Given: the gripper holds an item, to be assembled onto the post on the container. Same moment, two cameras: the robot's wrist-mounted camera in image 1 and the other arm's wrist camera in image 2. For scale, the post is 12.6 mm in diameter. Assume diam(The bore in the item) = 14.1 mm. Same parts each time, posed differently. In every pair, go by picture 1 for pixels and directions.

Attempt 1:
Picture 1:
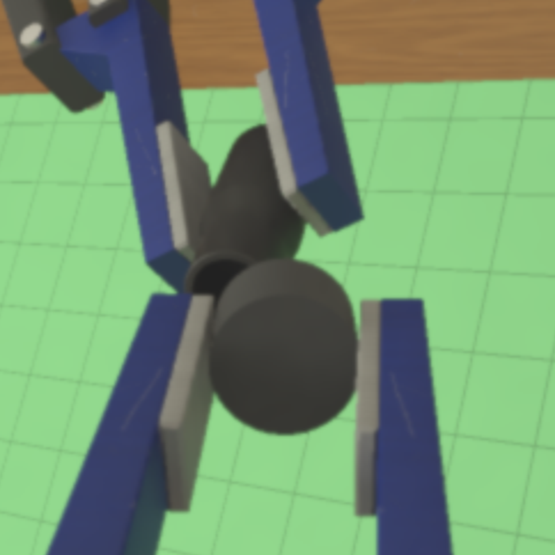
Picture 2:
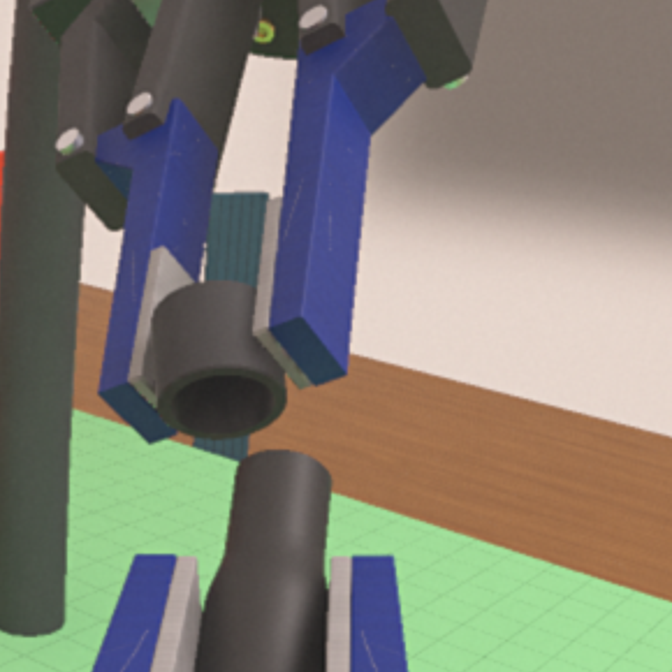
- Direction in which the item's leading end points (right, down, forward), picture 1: [-0.06, -0.36, 0.93]
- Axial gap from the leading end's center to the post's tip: 12.7 mm

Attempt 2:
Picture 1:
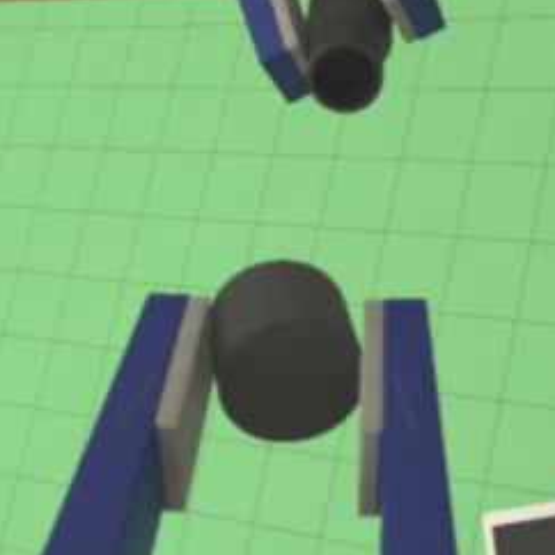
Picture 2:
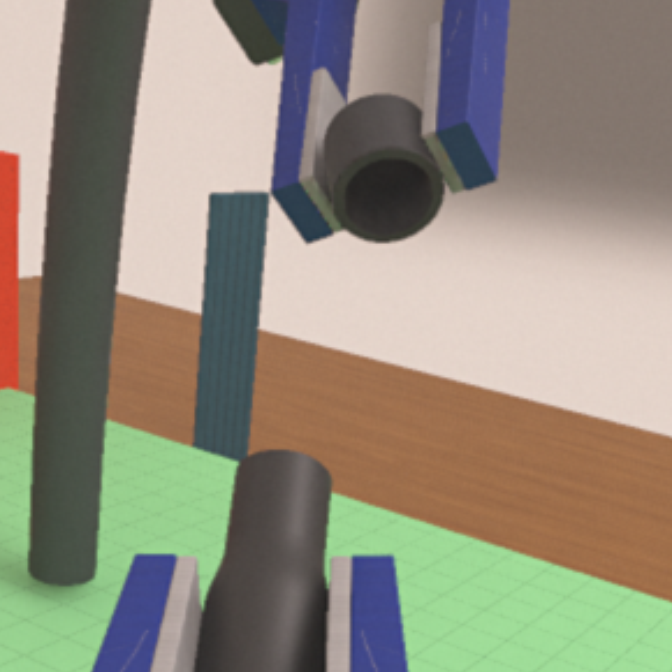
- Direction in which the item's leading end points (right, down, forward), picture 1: [-0.19, -0.55, 0.81]
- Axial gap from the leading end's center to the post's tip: 58.0 mm

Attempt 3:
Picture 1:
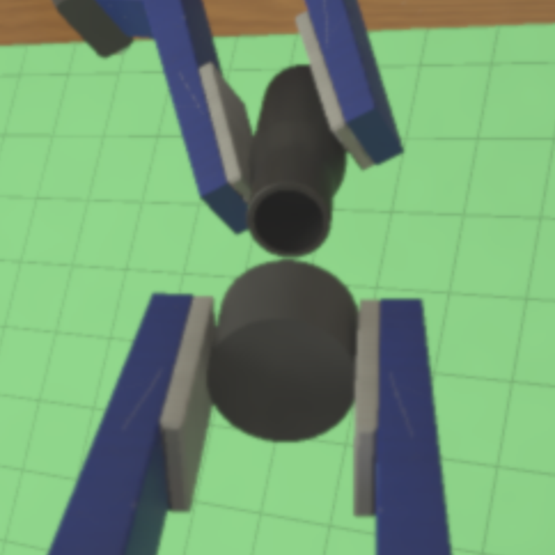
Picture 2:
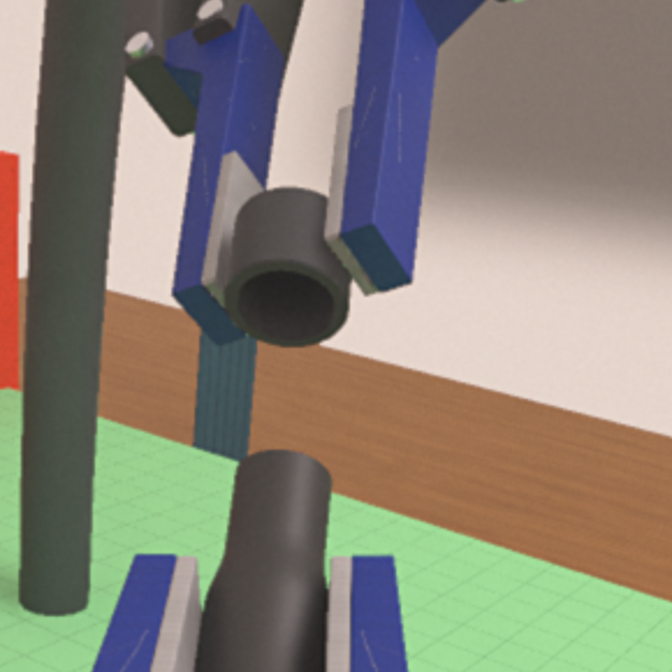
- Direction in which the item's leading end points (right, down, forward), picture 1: [0.01, -0.54, 0.84]
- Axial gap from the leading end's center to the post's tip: 29.0 mm

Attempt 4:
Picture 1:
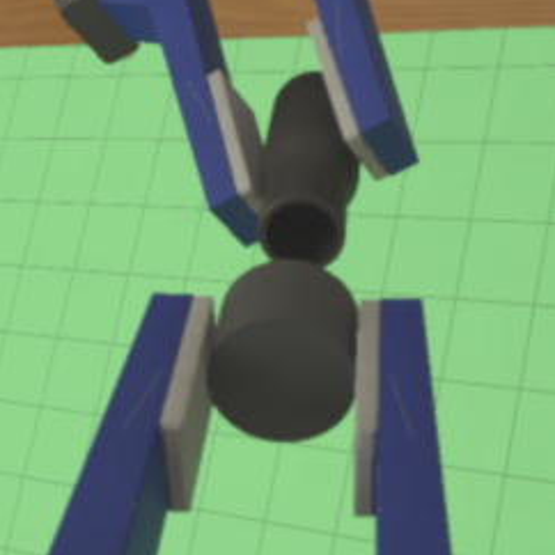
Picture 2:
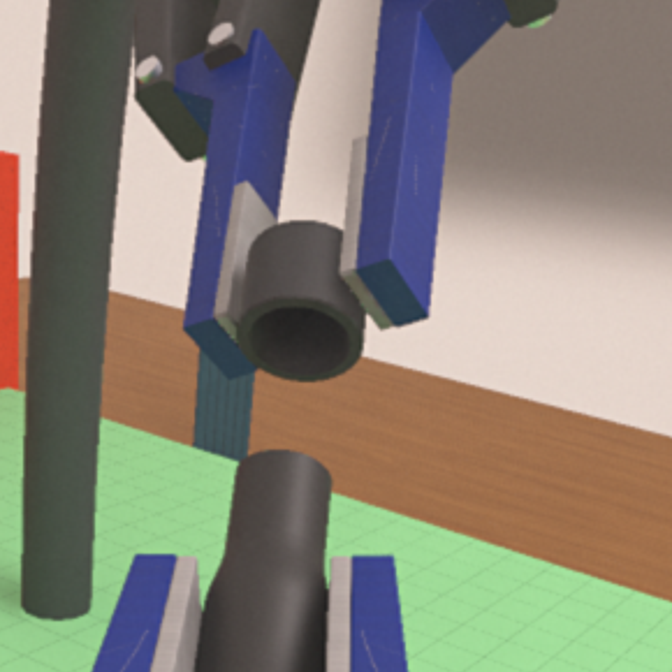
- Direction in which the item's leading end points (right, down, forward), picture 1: [0.02, -0.54, 0.84]
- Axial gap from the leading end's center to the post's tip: 22.7 mm
